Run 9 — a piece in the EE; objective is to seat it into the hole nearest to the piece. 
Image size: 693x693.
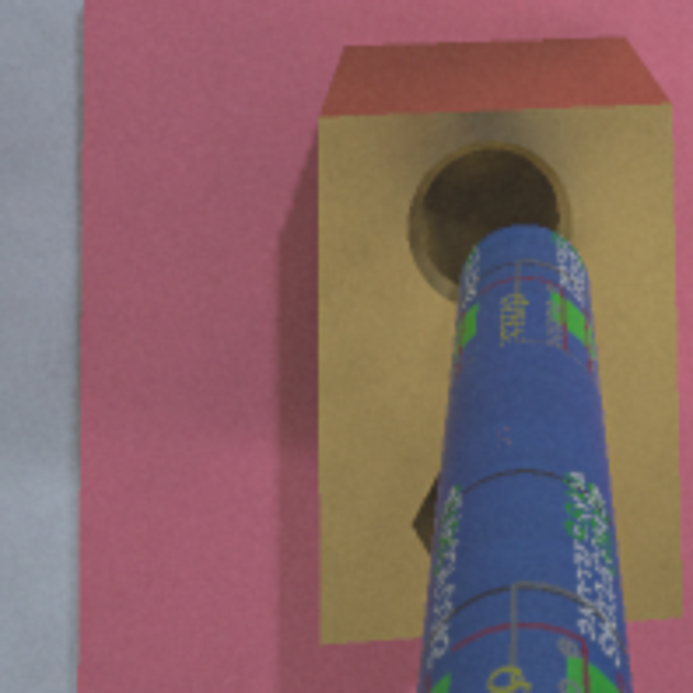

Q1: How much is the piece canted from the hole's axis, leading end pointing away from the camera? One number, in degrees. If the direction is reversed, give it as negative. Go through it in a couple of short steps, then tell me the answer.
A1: If it were straight, the piece would be seen about 25° from end-on
It's seen about 30° from end-on
Its rear end leans 30 - 25 = 5° away from the camera, so its leading end points towards the camera
So: -5
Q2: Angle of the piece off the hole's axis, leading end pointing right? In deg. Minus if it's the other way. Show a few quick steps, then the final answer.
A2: Leading end at (524, 283)
50 mm back along its center line: (524, 526)
If it were straight, that would be at (557, 484)
The difference has a component of 37.8 px left
At about 8.53 px/mm, that's 37.8 / 8.53 = 4.4 mm
Its rear end leans asin(4.4 / 50) = 5° that way, so its leading end points right
So: +5
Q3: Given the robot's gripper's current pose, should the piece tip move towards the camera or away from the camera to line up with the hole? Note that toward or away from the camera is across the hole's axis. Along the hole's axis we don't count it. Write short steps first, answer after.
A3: Leading end at (524, 283), hole at (490, 224)
Gap along the axis ≈ 6.0 mm
Pushed straight in, it lands at (521, 266)
Its miss has a component of 46.2 px away from the camera
Scale that way ≈ 6.0 px/mm
Offset = 46.2 / 6.0 = 7.7 mm
So: Towards
